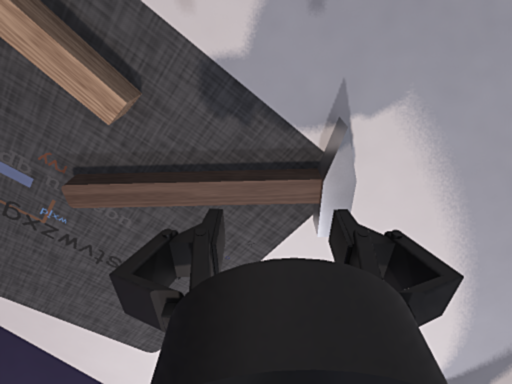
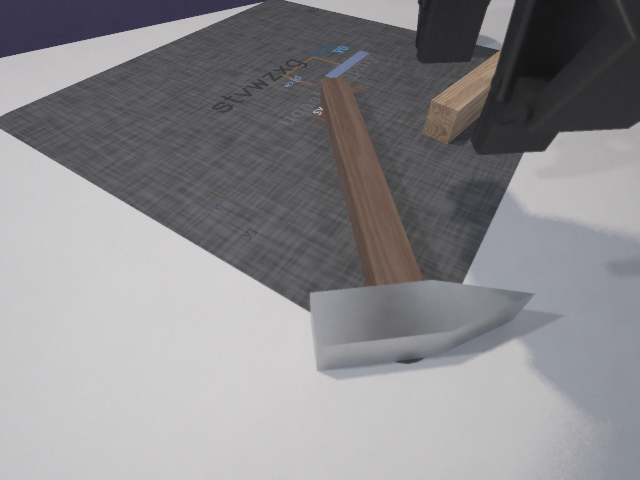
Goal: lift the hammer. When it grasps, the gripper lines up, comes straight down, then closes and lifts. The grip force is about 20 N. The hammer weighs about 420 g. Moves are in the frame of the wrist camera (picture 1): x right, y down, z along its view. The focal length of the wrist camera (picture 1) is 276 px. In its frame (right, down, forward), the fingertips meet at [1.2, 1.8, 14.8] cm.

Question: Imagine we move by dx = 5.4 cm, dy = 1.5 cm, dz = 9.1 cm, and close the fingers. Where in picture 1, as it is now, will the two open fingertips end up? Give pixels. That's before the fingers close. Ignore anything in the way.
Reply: [298, 229] and [364, 230]

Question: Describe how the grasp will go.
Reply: It's held firmly, and lifts cleanly.

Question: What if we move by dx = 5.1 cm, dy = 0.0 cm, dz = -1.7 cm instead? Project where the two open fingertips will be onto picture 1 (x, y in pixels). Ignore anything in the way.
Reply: [327, 229] and [447, 229]

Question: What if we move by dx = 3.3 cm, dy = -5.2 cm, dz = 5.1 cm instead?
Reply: [277, 144] and [356, 144]

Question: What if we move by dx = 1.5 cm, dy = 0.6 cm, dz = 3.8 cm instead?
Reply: [253, 226] and [337, 226]

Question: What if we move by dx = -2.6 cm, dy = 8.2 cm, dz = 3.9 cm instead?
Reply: [192, 338] and [276, 339]

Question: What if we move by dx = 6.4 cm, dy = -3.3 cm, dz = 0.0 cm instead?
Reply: [344, 163] and [450, 163]

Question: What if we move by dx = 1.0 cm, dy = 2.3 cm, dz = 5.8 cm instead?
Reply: [246, 246] and [322, 247]

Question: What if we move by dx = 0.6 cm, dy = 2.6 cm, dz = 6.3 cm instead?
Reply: [241, 248] and [315, 248]

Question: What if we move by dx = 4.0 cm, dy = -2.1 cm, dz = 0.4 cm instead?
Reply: [297, 186] and [401, 187]
